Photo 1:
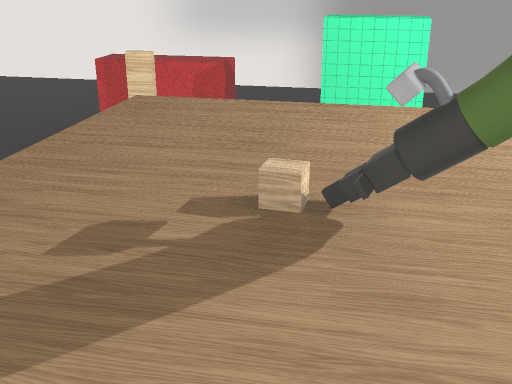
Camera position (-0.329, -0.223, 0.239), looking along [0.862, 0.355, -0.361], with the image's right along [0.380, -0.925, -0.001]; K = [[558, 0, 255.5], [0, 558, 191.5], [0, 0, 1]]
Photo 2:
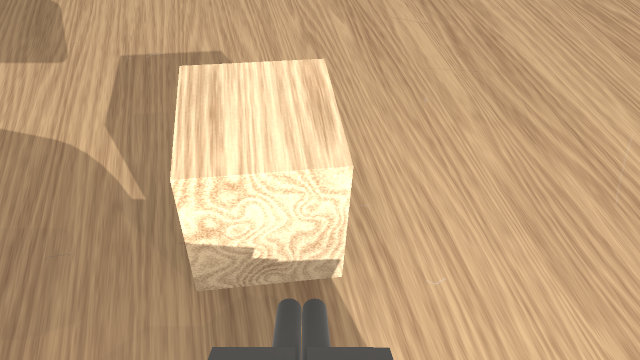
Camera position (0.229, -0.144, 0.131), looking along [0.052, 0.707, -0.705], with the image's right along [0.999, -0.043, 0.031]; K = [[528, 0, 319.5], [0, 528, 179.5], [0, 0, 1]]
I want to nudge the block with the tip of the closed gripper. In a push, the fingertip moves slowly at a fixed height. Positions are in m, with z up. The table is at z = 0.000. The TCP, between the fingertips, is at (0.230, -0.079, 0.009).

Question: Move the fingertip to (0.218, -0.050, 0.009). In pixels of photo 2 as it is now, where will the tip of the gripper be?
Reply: (256, 251)

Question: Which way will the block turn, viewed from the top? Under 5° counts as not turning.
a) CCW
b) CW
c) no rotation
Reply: b
